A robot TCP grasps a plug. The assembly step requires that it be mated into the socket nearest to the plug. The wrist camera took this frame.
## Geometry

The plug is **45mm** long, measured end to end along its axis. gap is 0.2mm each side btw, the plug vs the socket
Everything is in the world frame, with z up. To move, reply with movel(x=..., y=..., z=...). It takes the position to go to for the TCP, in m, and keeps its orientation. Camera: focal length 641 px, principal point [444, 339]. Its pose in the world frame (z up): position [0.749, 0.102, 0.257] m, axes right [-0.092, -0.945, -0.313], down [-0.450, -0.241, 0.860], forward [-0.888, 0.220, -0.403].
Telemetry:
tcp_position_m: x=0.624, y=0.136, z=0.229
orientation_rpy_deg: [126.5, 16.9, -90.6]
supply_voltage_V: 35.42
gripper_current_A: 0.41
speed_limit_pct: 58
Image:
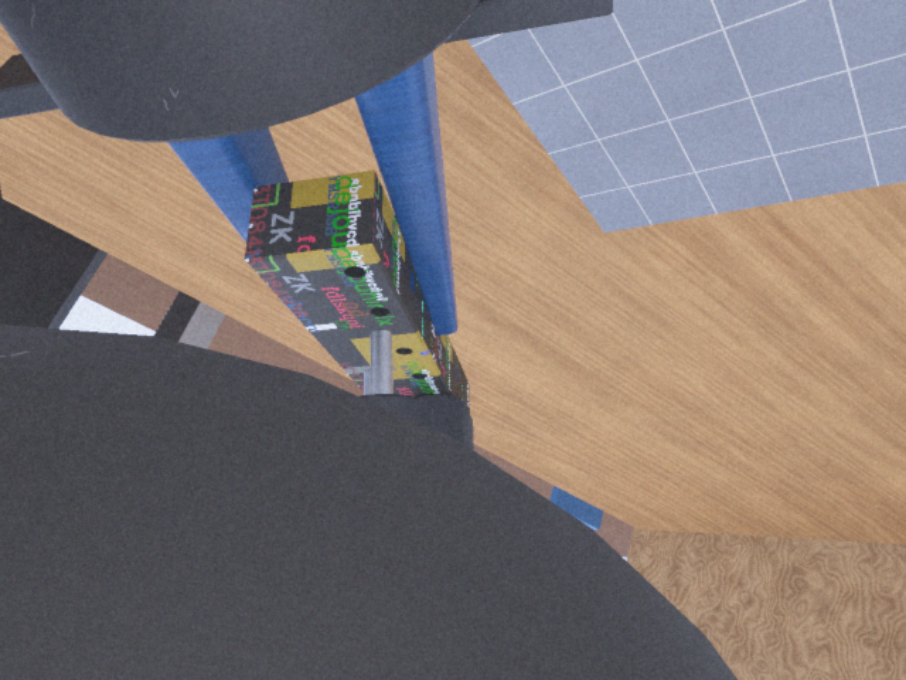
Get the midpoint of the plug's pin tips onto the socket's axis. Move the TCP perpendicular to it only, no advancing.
movel(x=0.624, y=0.138, z=0.230)

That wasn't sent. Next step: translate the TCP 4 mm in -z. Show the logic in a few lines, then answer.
Now at x=0.624, y=0.136, z=0.229
Move by x=0.000, y=0.000, z=-0.004
x: 0.624 + 0.000 = 0.624
y: 0.136 + 0.000 = 0.136
z: 0.229 - 0.004 = 0.225
Final answer: movel(x=0.624, y=0.136, z=0.225)
